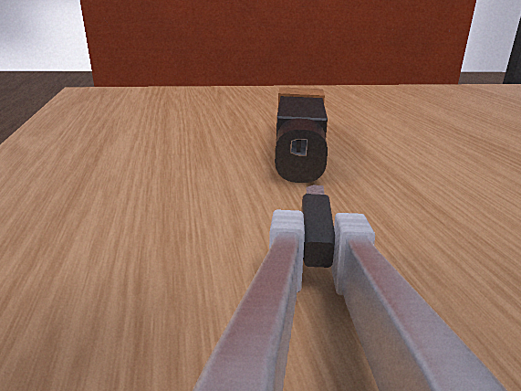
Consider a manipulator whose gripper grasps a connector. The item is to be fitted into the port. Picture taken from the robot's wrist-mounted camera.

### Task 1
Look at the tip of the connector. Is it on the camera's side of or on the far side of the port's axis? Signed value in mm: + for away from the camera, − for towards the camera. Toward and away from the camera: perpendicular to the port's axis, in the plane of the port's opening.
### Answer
6.7

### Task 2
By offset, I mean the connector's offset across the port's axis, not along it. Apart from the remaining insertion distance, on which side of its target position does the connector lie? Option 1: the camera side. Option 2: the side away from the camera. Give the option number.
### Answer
2
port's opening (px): [298, 147]
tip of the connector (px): [314, 193]
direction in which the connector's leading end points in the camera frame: [0.02, -0.44, 0.90]
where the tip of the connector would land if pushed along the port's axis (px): [311, 158]
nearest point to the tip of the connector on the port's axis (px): [299, 179]
